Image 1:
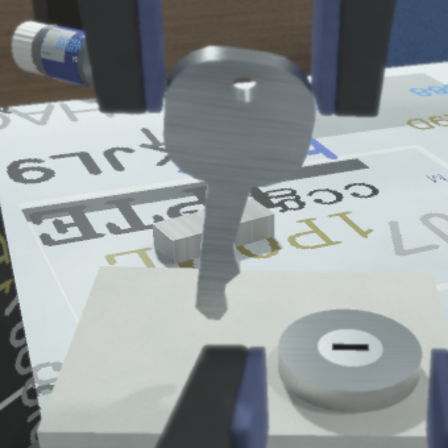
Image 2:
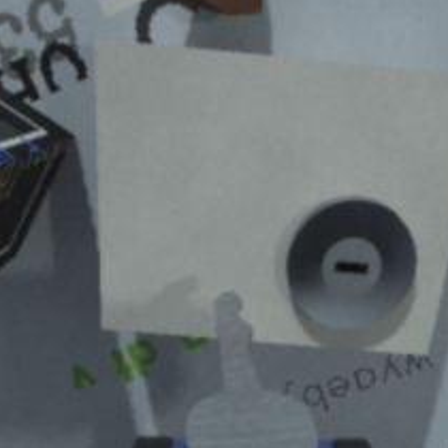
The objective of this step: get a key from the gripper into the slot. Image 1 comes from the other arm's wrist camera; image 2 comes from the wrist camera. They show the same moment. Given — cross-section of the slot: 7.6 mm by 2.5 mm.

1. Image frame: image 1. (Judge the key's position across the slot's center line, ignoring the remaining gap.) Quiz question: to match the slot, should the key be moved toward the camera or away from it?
Away from it
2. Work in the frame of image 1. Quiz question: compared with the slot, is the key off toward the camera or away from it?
Toward it
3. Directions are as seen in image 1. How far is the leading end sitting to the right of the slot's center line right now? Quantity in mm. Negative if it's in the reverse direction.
-27
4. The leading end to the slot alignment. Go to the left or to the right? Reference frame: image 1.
Right
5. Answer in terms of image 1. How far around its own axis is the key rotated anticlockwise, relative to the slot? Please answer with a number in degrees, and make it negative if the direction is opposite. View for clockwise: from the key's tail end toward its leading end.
4
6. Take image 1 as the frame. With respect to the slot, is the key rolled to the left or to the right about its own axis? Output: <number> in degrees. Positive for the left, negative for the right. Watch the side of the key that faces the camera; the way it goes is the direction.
-4
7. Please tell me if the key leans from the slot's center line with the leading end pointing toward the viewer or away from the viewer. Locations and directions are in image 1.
Away
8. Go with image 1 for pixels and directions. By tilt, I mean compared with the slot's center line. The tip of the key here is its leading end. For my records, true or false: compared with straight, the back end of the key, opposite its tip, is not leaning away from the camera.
True
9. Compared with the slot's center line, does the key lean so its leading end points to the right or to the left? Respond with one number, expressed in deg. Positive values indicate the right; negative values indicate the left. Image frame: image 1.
-8
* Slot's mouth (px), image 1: [350, 347]
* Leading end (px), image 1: [213, 315]
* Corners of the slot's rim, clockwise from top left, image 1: [331, 343], [368, 344], [369, 351], [332, 350]
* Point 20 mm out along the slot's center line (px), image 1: [357, 260]
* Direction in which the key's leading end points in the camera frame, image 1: [-0.20, 0.62, 0.76]
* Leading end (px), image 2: [230, 296]
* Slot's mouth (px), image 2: [351, 267]
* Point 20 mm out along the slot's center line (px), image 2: [363, 294]
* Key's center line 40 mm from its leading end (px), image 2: [248, 424]
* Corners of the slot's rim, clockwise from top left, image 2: [335, 260], [369, 263], [367, 274], [334, 271]
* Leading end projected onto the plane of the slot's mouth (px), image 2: [231, 282]
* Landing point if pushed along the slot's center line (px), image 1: [215, 361]
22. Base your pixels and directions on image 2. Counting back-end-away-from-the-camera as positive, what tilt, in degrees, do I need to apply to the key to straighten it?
-17 degrees
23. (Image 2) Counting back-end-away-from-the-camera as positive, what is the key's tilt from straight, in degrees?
17 degrees
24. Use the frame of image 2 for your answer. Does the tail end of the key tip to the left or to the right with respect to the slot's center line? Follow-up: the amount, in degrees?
Right, 3°
